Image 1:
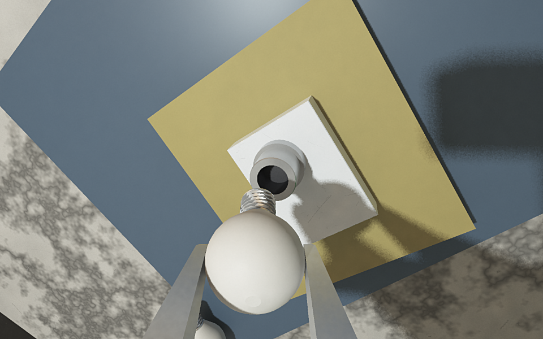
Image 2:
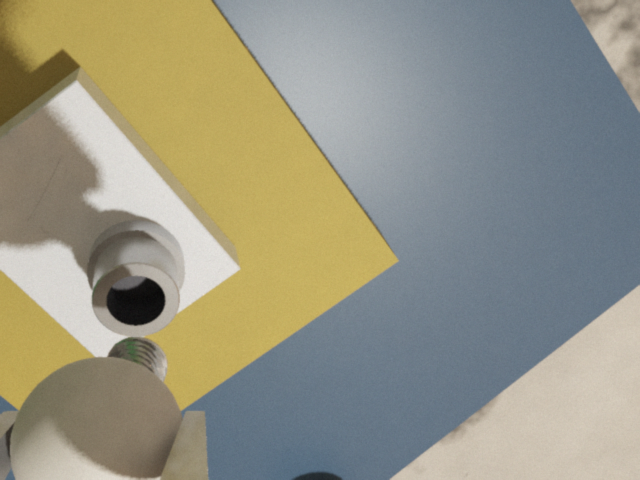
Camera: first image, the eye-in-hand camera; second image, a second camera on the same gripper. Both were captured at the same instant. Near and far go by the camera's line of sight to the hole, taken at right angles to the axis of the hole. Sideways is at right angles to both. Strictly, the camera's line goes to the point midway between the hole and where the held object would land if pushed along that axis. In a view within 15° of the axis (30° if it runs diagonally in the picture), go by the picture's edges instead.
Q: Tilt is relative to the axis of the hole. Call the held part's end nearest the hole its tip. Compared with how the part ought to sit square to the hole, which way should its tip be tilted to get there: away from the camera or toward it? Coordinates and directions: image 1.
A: Away from the camera

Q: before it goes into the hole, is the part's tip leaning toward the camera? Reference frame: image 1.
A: yes

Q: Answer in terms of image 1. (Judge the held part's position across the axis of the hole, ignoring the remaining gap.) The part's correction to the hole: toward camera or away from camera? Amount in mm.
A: Away from camera, 1.1 mm.

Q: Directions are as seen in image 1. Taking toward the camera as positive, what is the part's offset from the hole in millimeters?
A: 1.1 mm

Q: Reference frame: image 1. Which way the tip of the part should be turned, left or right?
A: It should be turned to the right.
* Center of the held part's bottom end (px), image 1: (258, 201)
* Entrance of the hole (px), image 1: (272, 180)
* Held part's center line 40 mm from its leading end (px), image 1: (254, 279)
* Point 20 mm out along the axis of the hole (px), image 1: (262, 199)
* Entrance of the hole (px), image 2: (136, 301)
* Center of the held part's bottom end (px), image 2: (138, 362)
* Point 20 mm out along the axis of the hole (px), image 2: (135, 344)
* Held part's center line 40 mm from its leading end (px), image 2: (88, 465)
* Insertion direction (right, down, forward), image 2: [-0.20, -0.44, 0.88]
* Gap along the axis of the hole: 25.3 mm
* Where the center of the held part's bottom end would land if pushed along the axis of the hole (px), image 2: (139, 305)
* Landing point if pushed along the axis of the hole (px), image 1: (271, 177)
